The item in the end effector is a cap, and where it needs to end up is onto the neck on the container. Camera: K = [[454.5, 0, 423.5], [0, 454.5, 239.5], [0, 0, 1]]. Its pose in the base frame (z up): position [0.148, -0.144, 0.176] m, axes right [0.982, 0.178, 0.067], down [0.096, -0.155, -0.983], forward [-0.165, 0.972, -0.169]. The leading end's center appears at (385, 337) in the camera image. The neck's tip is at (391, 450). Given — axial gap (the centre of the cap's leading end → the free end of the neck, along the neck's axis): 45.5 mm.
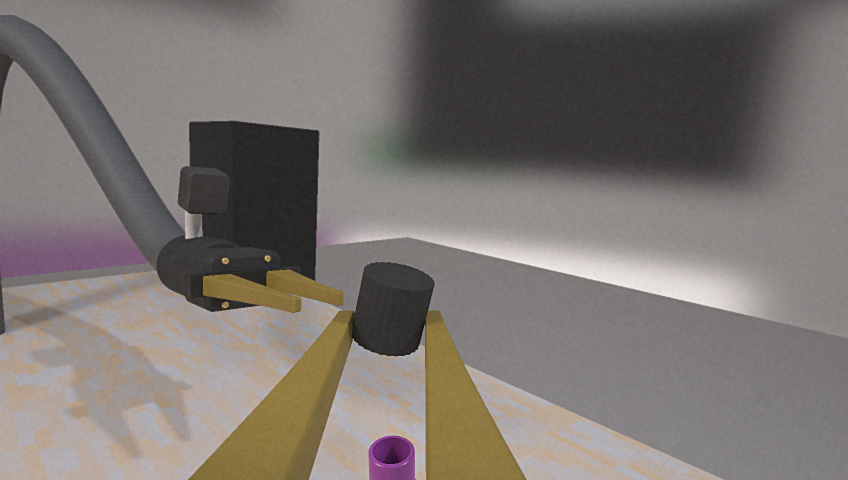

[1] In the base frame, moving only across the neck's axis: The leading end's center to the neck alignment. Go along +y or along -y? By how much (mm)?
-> 0.9 mm +y

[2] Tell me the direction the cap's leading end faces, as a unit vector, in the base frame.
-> [-0.17, 0.06, -0.98]

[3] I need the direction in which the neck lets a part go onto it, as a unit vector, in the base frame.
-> [0.05, 0.10, -0.99]

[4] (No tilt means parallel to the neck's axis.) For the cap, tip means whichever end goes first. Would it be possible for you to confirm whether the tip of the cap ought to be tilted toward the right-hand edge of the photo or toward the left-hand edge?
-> It ought to be tilted toward the right-hand edge.

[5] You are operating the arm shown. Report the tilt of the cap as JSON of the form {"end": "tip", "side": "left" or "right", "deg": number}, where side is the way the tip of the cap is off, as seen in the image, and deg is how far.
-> {"end": "tip", "side": "left", "deg": 13}

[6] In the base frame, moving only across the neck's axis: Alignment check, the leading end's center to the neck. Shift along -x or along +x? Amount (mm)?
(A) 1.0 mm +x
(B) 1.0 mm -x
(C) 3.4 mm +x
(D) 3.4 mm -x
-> A

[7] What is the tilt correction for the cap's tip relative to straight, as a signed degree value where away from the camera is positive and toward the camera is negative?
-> -2°

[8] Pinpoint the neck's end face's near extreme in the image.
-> (392, 467)

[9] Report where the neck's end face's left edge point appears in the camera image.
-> (368, 451)

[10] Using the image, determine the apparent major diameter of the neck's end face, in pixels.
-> 46

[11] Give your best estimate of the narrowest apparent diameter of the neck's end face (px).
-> 32

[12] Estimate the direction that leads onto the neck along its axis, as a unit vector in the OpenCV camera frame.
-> [0.00, 0.97, 0.25]

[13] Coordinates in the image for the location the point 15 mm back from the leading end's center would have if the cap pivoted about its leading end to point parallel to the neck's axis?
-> (384, 296)

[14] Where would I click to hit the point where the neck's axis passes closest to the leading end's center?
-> (389, 336)

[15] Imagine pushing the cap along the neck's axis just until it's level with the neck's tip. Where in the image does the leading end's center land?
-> (388, 451)
